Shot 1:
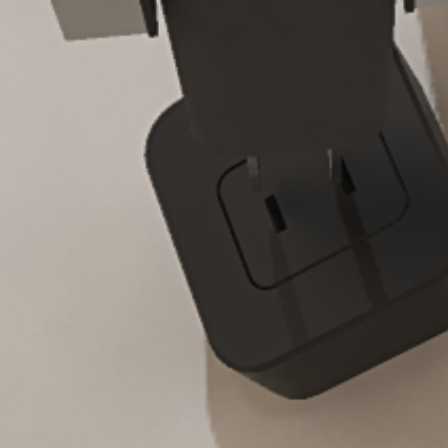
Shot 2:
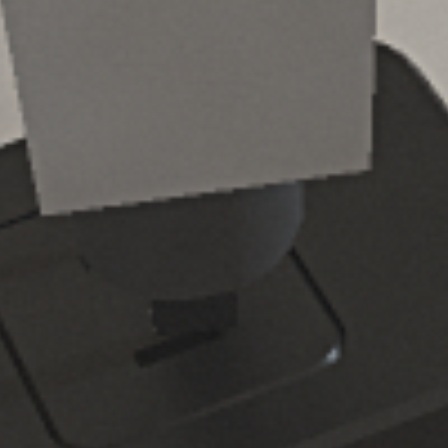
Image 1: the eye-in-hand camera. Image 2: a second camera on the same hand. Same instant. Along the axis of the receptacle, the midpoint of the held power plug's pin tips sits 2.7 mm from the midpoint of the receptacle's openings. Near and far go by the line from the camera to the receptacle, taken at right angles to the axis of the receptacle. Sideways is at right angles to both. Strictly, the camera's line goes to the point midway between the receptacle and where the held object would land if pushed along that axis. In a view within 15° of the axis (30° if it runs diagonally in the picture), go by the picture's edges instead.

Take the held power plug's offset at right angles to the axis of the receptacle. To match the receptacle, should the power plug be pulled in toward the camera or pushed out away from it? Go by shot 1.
Pulled in
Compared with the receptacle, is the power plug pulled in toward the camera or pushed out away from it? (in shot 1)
Pushed out
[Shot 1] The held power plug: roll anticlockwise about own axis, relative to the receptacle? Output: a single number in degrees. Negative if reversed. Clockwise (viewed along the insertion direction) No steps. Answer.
-15
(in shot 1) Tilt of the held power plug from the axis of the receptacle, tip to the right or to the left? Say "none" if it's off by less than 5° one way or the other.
Left
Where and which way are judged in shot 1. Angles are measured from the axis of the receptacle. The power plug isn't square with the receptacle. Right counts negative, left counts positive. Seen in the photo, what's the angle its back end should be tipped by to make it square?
19°
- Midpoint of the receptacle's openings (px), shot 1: [309, 195]
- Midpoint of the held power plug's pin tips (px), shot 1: [295, 171]
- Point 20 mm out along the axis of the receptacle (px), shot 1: [257, 142]
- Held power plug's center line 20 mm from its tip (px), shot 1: [288, 95]
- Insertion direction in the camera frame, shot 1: [0.37, 0.14, 0.92]
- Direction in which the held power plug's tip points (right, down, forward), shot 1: [0.03, 0.26, 0.96]
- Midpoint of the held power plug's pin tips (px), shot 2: [184, 251]
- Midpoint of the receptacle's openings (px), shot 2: [149, 295]
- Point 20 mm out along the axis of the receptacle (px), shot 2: [96, 71]
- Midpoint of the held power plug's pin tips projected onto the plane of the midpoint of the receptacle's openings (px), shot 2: [190, 279]
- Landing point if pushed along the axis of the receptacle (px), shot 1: [301, 177]
